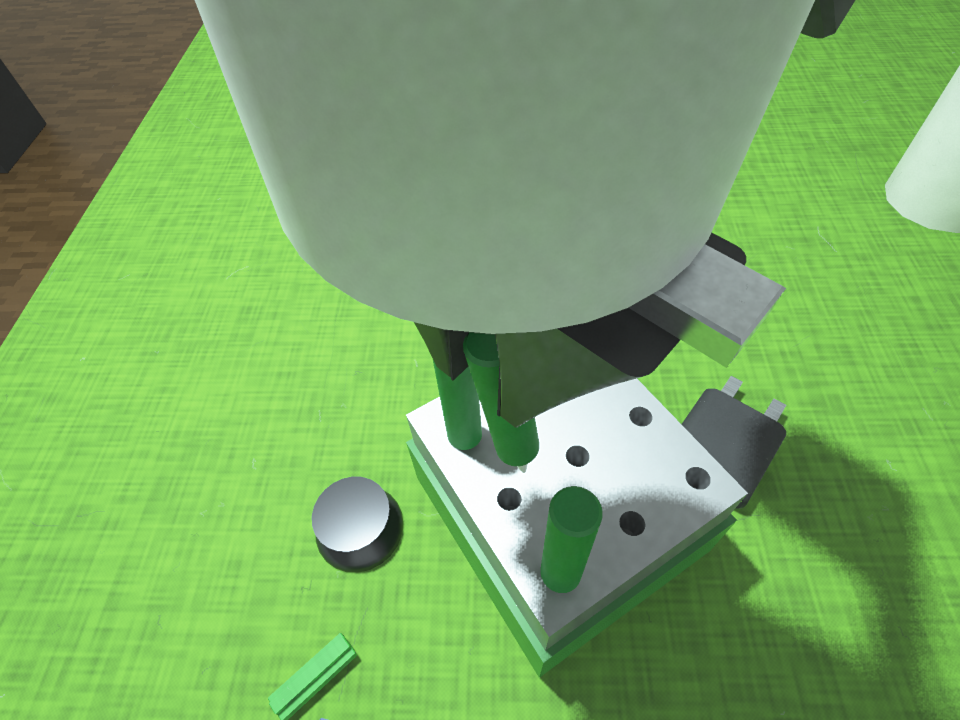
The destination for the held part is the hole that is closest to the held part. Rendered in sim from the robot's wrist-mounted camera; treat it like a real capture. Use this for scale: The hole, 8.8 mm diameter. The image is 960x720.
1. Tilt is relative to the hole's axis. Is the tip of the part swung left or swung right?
It's swung right.
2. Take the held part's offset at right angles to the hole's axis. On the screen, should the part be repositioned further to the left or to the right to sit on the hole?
It should be repositioned further to the left.
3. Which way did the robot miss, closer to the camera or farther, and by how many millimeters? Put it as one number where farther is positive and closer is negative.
+2.0 mm
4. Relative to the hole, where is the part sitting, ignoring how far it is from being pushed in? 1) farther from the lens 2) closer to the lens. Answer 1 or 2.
1
